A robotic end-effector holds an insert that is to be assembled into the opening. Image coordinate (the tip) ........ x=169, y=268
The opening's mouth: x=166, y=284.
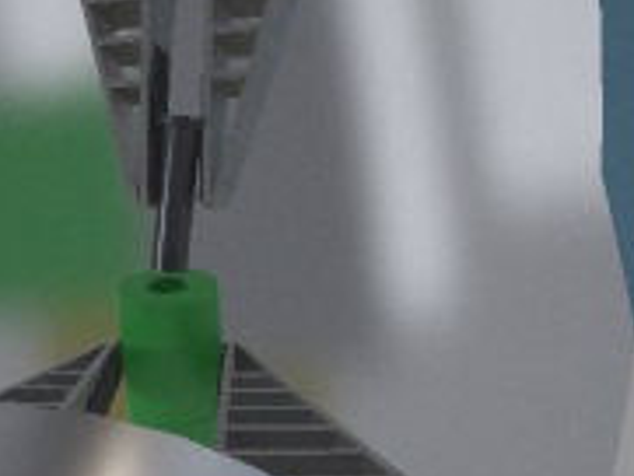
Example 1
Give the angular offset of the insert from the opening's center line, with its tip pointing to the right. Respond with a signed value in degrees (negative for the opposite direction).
-9
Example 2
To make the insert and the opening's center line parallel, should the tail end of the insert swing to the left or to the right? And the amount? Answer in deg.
9° left
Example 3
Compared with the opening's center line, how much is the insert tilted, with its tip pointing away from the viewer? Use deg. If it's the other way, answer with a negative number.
-7
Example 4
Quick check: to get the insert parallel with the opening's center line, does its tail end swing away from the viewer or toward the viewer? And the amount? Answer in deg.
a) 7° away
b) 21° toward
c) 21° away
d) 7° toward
d
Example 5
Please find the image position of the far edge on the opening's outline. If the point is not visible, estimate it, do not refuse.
x=166, y=277
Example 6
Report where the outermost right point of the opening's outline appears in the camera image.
x=188, y=283
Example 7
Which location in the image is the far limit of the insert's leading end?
x=168, y=265
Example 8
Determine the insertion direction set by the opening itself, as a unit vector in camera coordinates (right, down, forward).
[0.03, 0.94, 0.33]
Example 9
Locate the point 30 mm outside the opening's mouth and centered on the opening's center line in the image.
x=157, y=148
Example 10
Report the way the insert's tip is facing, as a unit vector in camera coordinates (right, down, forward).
[-0.11, 0.98, 0.19]
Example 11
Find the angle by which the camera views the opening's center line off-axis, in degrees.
69
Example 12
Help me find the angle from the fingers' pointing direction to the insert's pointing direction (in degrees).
18
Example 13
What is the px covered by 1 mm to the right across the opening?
4.6
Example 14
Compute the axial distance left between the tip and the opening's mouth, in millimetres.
3.1
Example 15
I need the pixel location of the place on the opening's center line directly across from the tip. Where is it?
x=166, y=271
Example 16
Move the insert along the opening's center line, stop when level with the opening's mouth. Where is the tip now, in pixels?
x=170, y=282
